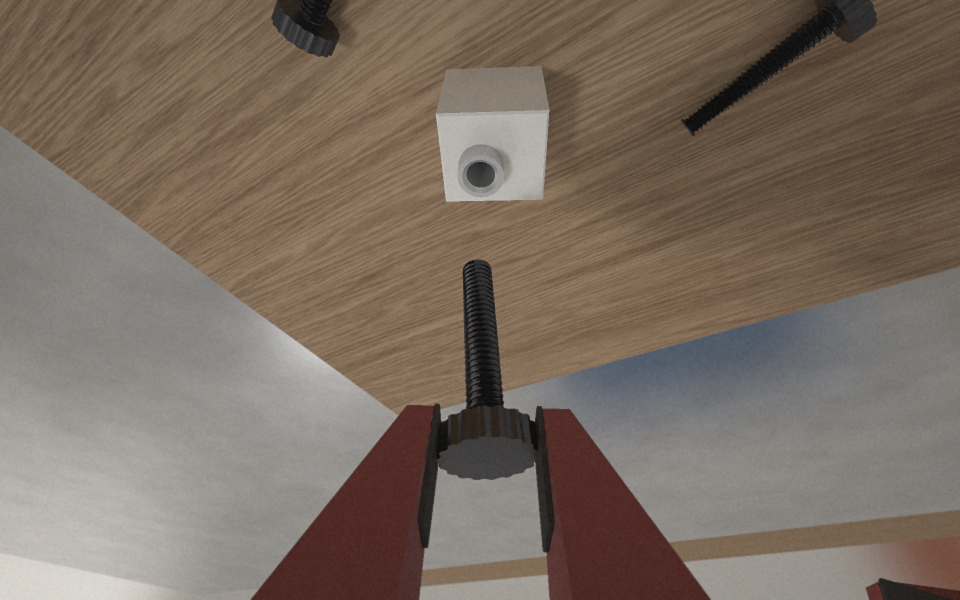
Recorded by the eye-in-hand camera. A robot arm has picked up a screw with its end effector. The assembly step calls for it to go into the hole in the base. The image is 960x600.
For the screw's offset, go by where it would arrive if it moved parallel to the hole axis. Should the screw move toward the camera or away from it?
toward
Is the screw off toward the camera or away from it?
away
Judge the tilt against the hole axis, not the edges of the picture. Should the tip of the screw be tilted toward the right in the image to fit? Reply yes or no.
yes
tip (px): (476, 269)
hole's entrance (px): (480, 177)
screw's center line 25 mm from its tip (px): (480, 326)
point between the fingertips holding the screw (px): (487, 419)
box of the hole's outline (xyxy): [466, 164, 494, 189]
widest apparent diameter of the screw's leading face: 28 px
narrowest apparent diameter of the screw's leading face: 21 px
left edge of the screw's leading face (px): (462, 269)
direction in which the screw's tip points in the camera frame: [-0.05, -0.72, 0.69]
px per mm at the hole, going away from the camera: 2.3
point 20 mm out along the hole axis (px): (478, 206)
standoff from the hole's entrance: 41.6 mm
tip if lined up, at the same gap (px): (476, 245)
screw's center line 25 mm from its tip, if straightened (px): (473, 326)
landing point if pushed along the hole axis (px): (480, 199)
